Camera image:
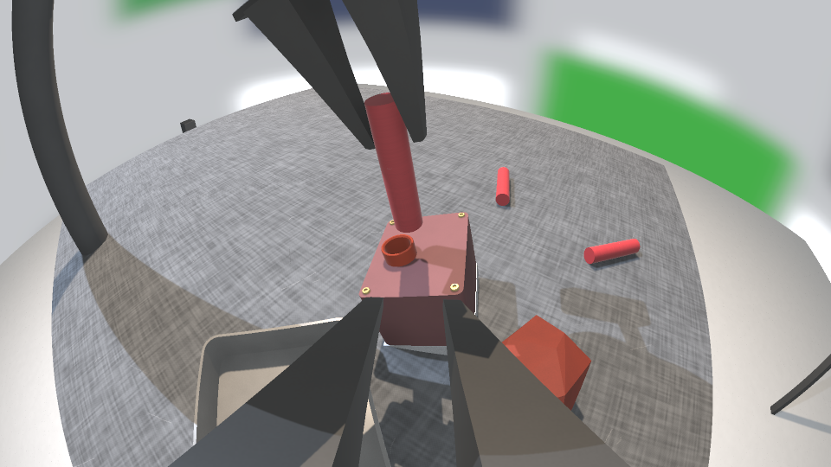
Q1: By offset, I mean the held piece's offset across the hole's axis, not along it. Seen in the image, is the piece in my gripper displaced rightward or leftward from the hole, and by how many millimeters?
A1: Rightward, 12.7 mm
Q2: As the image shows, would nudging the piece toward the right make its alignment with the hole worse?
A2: Yes
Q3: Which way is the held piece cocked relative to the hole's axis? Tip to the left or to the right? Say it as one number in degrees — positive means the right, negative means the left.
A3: -3.5
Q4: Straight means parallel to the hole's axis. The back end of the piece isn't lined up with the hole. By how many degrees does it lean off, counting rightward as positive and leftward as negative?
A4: +3.5°
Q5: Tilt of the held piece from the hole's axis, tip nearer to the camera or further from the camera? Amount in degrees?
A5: Further, 10.9 degrees
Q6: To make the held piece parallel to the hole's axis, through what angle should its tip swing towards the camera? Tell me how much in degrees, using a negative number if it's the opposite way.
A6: +10.9
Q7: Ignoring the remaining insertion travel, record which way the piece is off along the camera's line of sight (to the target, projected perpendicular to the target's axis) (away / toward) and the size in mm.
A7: Toward, 4.5 mm
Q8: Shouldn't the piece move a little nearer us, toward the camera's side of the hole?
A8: No
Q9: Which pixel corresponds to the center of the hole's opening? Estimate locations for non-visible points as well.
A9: [397, 244]
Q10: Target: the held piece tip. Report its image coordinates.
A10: [408, 222]
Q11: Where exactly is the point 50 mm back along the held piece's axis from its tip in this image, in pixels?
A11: [395, 160]
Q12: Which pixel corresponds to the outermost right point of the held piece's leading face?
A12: [422, 218]
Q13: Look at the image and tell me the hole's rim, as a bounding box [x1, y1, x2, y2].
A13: [384, 236, 410, 253]
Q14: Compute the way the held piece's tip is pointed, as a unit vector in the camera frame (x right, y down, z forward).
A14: [0.14, 0.70, 0.70]
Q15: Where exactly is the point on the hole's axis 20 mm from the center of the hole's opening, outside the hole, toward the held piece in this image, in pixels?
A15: [389, 222]
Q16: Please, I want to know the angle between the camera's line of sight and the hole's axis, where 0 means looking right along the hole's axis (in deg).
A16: 55.0 degrees
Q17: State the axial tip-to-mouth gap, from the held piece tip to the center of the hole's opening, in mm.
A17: 17.2 mm
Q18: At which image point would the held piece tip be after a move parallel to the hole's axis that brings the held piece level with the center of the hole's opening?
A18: [414, 242]
